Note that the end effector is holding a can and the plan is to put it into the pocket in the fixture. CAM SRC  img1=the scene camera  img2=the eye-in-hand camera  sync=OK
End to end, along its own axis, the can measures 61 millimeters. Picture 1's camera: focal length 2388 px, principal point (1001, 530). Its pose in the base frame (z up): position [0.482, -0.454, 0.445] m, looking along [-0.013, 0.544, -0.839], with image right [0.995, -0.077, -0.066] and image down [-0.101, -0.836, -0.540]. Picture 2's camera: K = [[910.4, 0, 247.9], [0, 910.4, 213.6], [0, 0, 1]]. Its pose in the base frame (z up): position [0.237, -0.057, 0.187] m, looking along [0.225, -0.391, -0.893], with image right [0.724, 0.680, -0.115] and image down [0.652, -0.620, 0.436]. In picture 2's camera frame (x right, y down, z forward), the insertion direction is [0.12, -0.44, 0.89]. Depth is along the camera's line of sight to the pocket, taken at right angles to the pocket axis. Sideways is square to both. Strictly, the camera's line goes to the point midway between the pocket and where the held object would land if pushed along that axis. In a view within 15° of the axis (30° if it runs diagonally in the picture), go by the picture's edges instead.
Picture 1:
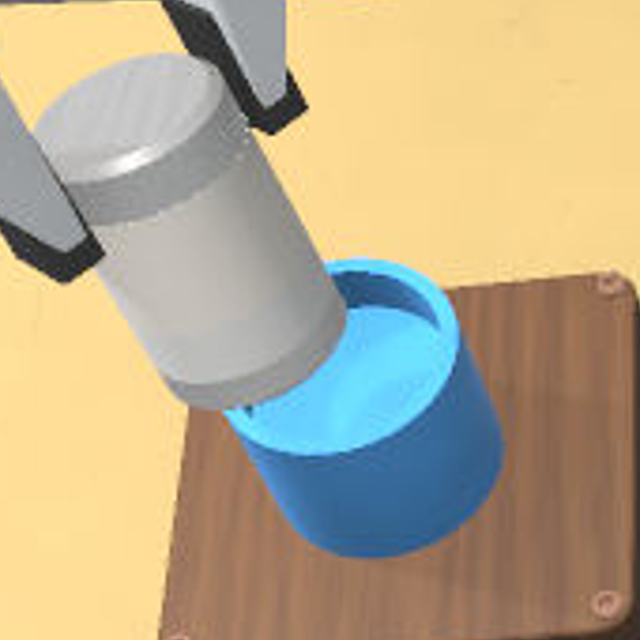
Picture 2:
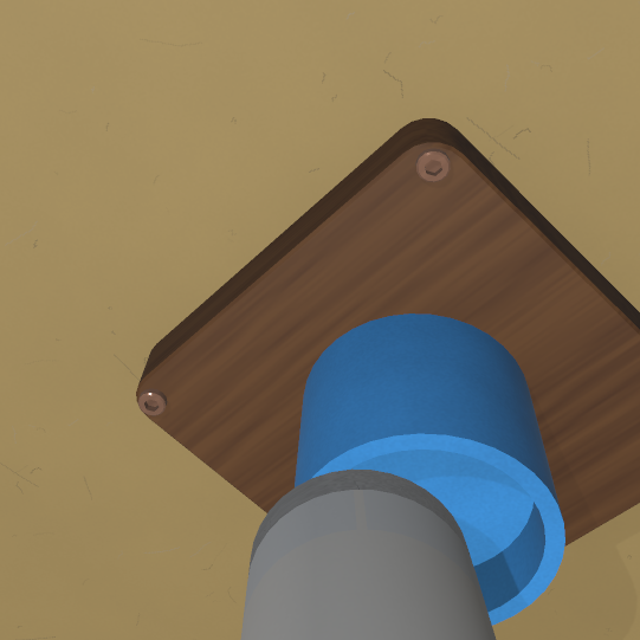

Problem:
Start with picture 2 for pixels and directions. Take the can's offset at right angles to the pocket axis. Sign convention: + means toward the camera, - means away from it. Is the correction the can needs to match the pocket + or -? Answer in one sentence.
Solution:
The correction is -.
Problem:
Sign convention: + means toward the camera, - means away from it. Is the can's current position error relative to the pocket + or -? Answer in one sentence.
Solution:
The error is +.
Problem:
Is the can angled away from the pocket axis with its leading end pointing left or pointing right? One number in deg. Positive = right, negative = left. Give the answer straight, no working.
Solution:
-4
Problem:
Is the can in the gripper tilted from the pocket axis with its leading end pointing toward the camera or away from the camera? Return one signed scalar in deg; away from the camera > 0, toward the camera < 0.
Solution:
14
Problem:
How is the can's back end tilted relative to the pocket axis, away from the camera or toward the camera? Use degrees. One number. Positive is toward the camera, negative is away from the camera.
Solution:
14
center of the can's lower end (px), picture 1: (261, 351)
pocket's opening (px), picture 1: (336, 353)
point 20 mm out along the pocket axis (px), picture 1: (306, 294)
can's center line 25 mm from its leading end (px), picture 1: (206, 257)
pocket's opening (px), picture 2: (425, 541)
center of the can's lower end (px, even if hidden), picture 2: (358, 564)
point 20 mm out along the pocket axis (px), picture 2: (431, 630)
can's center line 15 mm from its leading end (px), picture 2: (363, 616)
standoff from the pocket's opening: 11 mm
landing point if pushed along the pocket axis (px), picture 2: (359, 520)
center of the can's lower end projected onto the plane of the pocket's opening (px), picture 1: (278, 381)
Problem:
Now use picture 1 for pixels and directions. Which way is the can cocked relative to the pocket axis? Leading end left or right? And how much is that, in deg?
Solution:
right, 2 degrees
